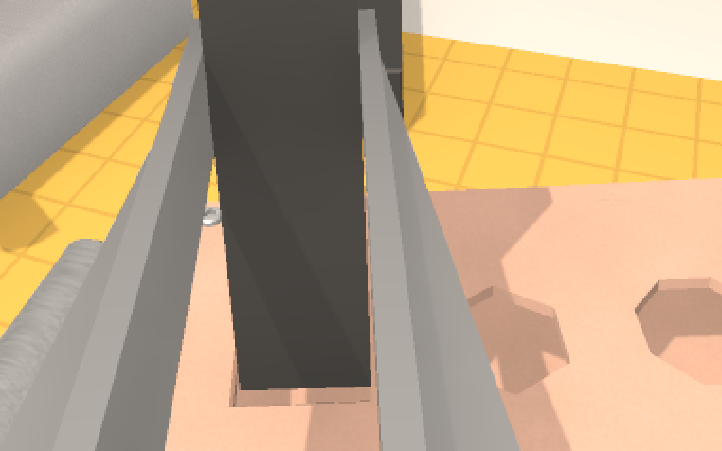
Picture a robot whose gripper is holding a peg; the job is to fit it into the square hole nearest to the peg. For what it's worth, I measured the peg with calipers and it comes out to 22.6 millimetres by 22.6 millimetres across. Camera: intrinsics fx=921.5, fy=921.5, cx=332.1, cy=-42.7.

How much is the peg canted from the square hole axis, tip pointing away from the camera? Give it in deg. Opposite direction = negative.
-4
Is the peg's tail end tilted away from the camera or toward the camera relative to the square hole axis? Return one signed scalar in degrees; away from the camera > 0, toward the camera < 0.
4
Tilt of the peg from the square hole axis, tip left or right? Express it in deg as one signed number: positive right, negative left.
-1
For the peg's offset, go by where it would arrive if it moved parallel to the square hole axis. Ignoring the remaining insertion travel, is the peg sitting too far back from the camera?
No.
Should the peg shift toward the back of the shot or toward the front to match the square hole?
Toward the back
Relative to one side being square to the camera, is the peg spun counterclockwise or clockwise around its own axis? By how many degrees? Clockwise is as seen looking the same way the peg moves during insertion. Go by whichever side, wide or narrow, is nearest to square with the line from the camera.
Clockwise, 4°
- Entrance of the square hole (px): (301, 345)
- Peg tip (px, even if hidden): (307, 341)
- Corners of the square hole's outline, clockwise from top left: (243, 299), (361, 294), (366, 398), (232, 404)
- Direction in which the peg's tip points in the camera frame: [0.04, 0.92, 0.38]
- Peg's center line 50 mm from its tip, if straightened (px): (287, 119)
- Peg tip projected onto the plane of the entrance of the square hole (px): (308, 350)
